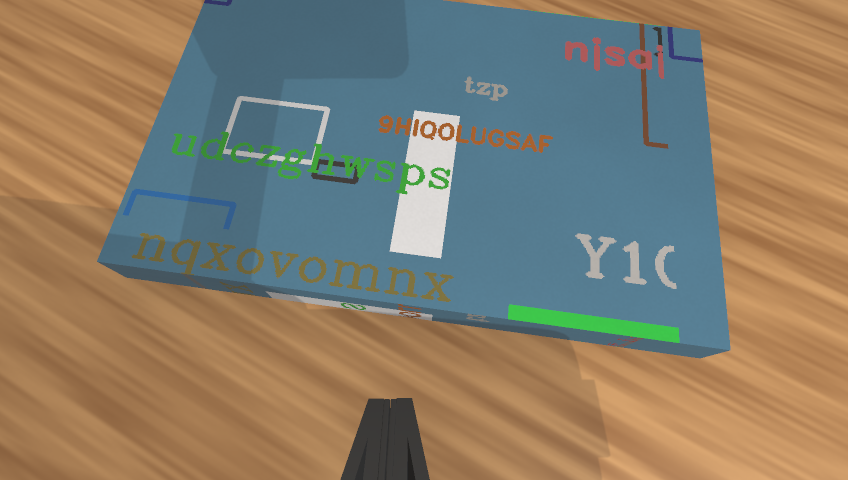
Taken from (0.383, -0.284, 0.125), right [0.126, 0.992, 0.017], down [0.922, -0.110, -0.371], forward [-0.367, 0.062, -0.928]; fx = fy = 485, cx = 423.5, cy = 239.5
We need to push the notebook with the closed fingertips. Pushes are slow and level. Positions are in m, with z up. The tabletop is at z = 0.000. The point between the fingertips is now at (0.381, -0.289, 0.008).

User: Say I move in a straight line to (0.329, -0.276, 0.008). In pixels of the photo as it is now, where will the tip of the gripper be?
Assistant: (418, 211)

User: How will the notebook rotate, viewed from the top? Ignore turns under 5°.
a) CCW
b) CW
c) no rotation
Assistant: c

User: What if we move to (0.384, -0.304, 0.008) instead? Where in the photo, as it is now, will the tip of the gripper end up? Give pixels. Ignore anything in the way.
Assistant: (322, 451)
